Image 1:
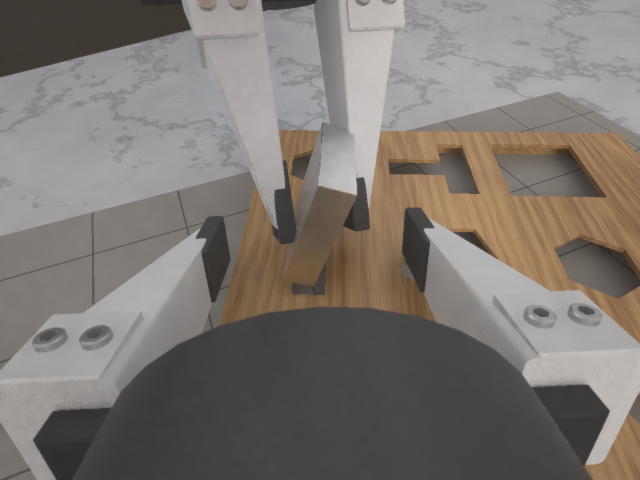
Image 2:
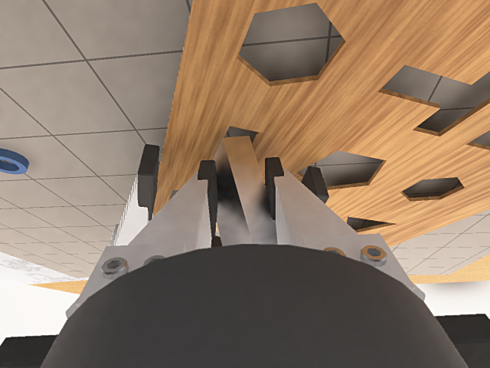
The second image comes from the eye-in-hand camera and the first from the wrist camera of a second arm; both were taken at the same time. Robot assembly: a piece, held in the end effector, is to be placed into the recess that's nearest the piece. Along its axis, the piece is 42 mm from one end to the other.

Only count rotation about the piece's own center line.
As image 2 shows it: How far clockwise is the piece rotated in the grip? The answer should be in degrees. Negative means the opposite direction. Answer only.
+18
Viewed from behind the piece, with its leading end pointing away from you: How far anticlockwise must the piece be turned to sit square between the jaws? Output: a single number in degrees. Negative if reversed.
+18
